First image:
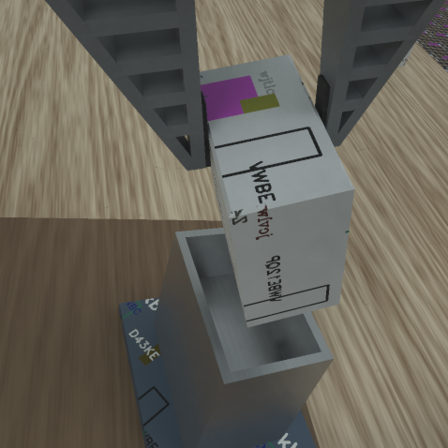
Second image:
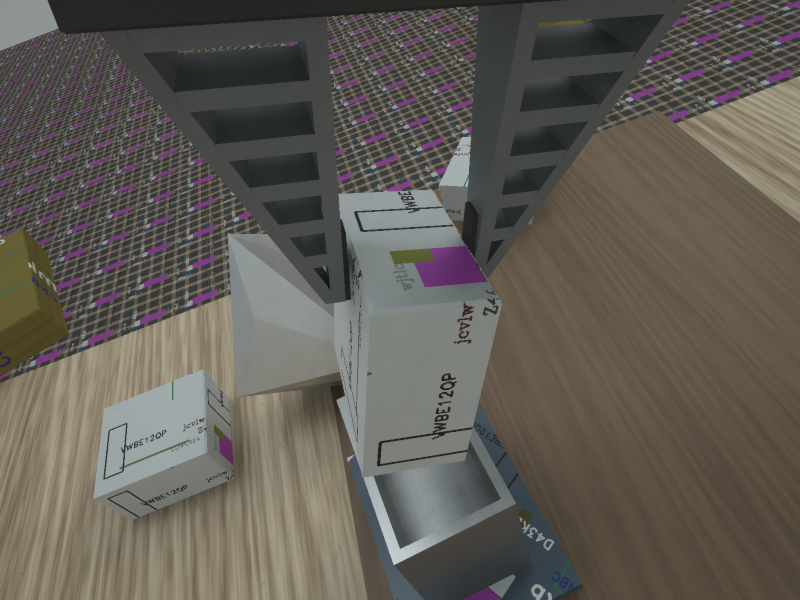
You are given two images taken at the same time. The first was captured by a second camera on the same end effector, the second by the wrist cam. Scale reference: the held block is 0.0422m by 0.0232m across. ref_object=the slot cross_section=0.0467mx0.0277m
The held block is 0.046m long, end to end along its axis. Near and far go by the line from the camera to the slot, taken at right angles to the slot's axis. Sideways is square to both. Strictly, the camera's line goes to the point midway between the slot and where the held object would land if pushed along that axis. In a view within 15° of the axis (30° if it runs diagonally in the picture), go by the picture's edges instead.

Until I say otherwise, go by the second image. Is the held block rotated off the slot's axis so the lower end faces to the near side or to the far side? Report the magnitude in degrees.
2 deg to the near side

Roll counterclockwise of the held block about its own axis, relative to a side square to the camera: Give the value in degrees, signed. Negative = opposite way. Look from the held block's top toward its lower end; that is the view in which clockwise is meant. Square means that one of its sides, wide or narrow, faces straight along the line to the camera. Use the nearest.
17

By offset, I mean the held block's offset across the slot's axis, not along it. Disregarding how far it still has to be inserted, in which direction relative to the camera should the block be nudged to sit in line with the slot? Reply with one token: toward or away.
toward

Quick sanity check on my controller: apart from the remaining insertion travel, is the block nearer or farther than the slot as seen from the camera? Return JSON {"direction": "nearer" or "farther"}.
{"direction": "farther"}

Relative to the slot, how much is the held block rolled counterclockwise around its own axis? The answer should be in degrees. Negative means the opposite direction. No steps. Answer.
-6

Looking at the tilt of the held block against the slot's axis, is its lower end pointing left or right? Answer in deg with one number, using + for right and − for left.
-21

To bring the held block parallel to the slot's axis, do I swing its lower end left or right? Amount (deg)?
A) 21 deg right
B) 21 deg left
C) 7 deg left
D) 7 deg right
A
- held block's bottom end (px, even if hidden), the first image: (271, 246)
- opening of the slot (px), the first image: (249, 290)
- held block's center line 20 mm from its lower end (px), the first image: (268, 201)
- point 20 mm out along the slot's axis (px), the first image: (267, 246)
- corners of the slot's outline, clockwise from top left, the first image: (185, 237), (262, 229), (321, 351), (230, 372)
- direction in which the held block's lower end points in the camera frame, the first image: [0.06, 0.66, 0.75]
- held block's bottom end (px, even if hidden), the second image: (392, 398)
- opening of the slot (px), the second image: (416, 446)
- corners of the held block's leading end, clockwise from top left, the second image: (337, 348), (414, 339), (460, 460), (364, 476)
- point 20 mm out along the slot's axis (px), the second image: (397, 409)
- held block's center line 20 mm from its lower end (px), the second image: (398, 339)
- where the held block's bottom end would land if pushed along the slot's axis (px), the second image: (413, 440)
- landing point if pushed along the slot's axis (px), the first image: (251, 296)

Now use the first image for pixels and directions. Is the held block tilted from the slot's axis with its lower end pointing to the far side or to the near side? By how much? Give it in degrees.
16 deg to the far side

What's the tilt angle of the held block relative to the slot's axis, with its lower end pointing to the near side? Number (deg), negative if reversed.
-16
